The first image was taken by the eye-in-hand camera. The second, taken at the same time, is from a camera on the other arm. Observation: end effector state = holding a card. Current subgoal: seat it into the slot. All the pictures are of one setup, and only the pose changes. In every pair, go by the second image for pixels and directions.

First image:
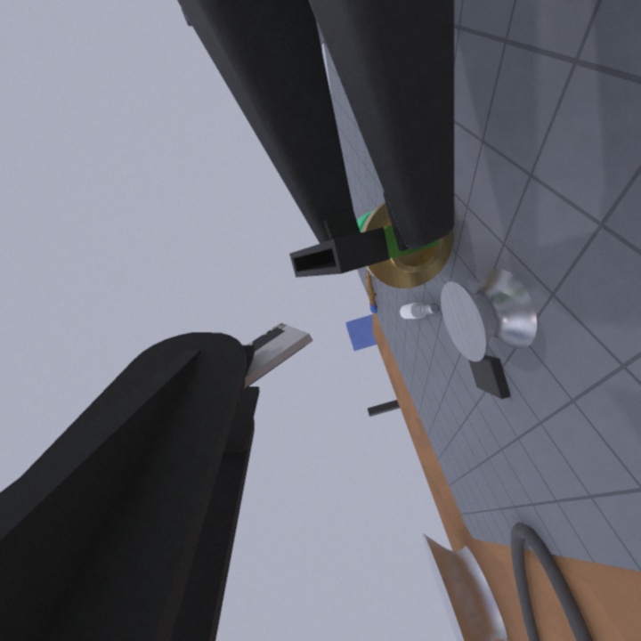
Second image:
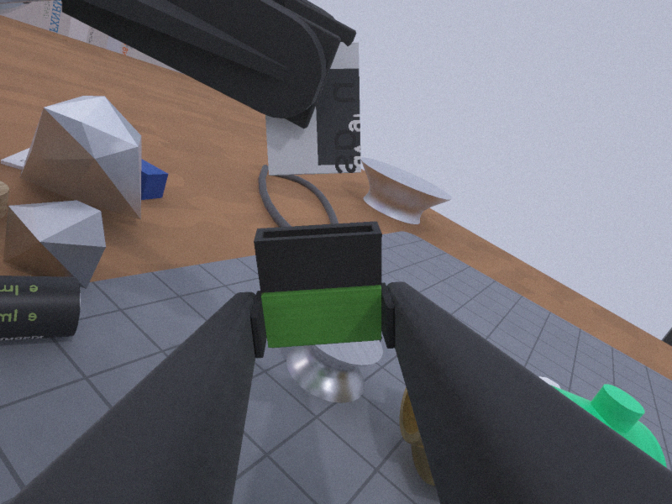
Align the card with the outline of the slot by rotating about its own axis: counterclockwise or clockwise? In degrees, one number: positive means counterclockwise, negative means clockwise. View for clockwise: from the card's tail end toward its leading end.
-1
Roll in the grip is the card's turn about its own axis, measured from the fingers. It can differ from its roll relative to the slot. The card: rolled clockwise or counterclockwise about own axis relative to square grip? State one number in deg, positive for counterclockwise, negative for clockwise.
+23
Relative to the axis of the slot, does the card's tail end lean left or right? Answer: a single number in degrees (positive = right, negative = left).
+1
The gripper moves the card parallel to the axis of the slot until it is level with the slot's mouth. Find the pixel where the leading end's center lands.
[317, 207]

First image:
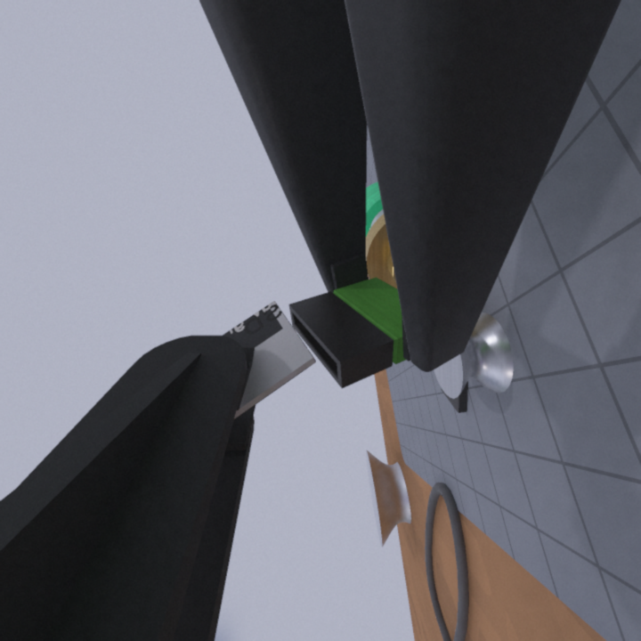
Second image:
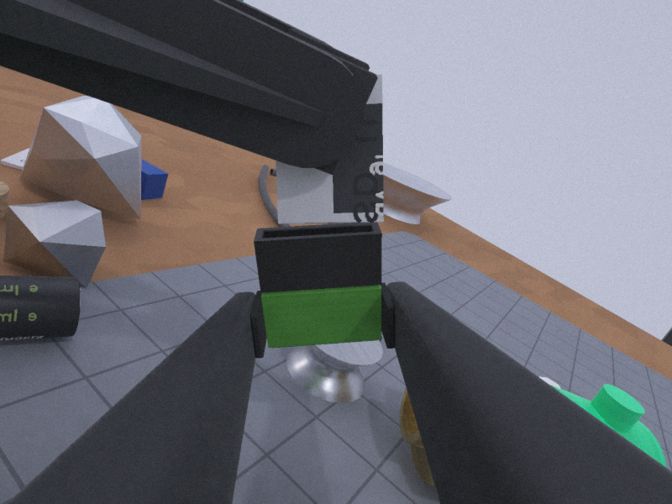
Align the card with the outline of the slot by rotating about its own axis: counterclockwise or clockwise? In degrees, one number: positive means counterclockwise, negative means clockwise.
+9
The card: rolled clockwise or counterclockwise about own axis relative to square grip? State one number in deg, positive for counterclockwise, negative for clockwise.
-10
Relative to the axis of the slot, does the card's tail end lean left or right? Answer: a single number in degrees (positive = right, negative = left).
+2
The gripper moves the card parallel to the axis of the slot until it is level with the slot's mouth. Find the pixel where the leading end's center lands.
[331, 236]

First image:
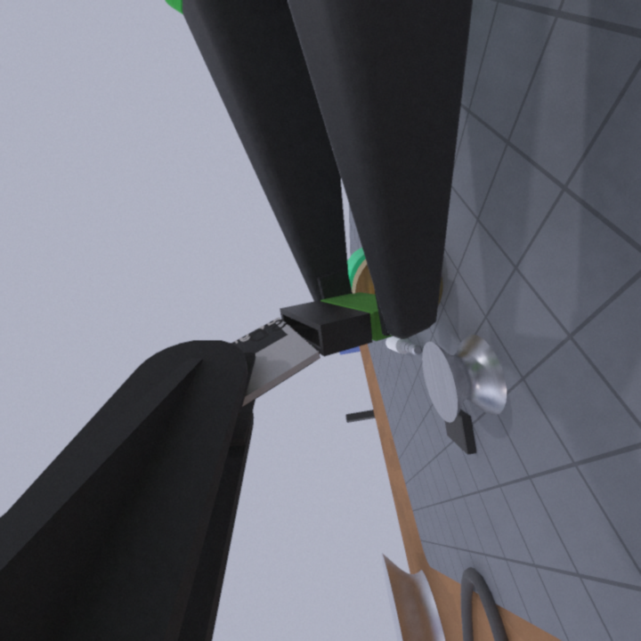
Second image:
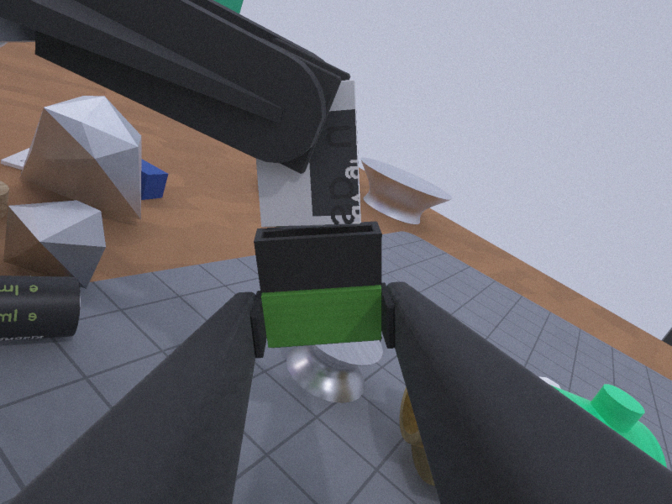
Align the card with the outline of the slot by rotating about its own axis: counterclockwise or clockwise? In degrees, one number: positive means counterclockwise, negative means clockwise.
+12
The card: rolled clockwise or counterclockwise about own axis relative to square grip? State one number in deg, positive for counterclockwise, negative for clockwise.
+6
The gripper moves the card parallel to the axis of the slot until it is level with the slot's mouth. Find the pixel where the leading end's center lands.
[311, 229]

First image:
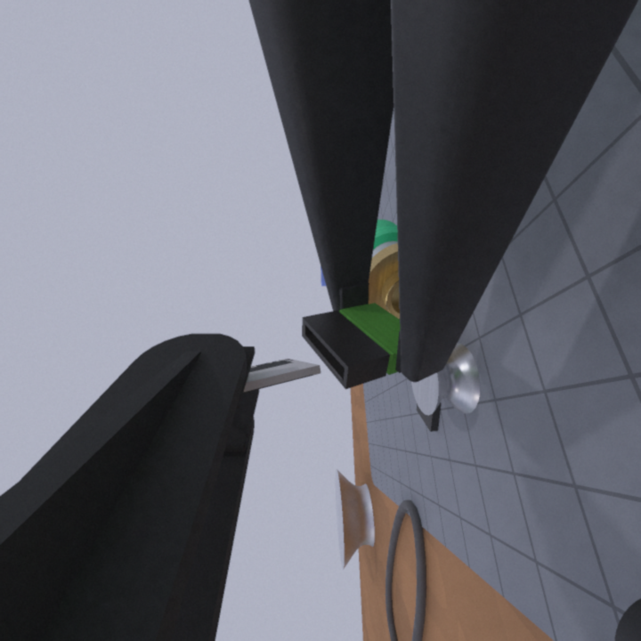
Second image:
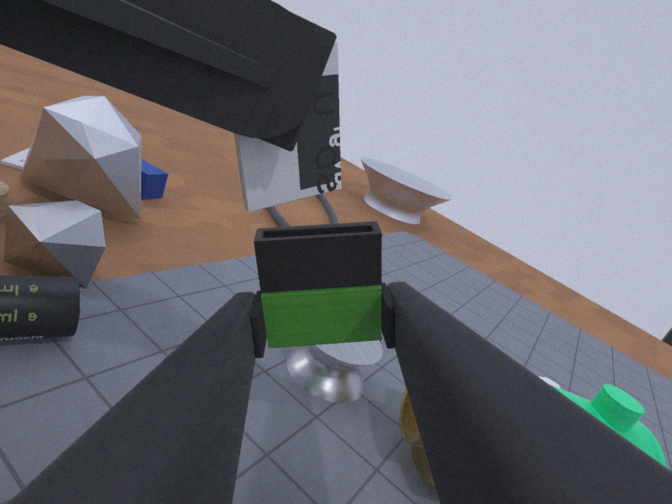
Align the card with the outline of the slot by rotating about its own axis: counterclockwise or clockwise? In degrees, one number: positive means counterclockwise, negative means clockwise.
-30
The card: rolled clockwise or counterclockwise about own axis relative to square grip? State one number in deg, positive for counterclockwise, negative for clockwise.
+30
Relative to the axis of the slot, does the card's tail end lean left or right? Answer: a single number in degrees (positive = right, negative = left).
0
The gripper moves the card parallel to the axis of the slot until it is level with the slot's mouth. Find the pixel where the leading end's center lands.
[298, 232]

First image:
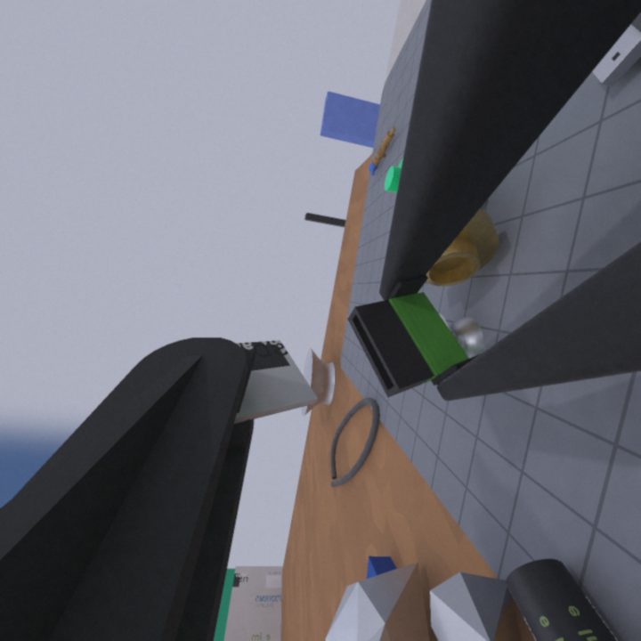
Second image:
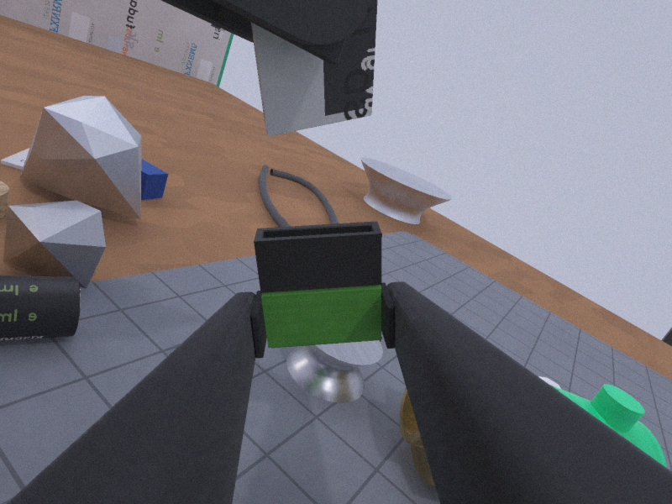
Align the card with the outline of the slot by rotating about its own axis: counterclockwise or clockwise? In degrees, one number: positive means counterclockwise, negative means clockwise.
-17
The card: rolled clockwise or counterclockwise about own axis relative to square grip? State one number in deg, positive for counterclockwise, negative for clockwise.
-14
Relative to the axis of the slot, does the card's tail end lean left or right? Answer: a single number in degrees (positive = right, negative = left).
+1
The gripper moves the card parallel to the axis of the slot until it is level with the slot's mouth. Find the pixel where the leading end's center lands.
[325, 225]

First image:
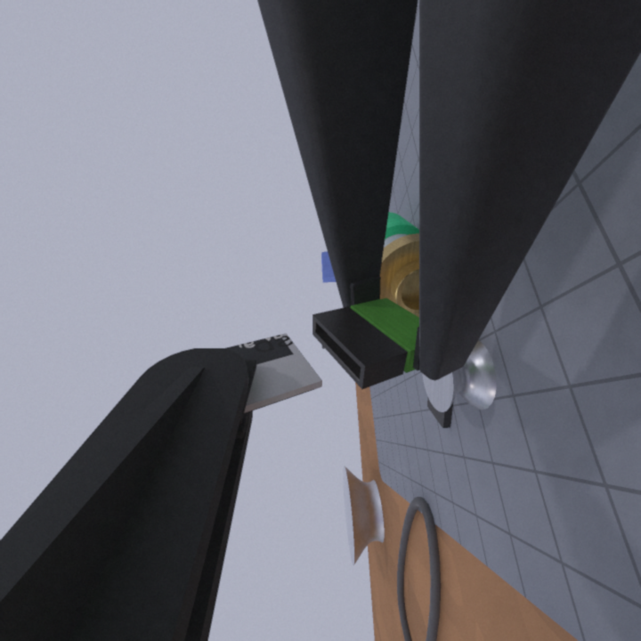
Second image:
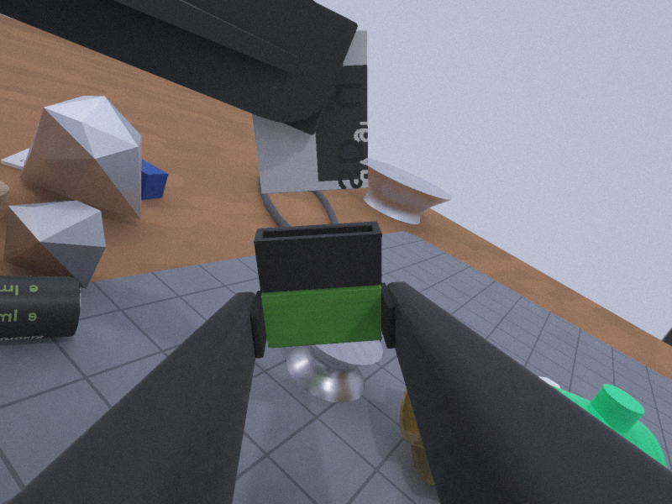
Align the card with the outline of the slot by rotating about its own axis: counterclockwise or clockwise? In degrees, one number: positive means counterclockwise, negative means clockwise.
0
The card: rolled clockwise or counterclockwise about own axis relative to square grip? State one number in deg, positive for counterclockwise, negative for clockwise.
0
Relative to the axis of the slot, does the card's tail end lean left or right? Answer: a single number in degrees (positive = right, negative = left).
0
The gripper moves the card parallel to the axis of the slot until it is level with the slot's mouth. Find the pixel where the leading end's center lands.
[317, 230]
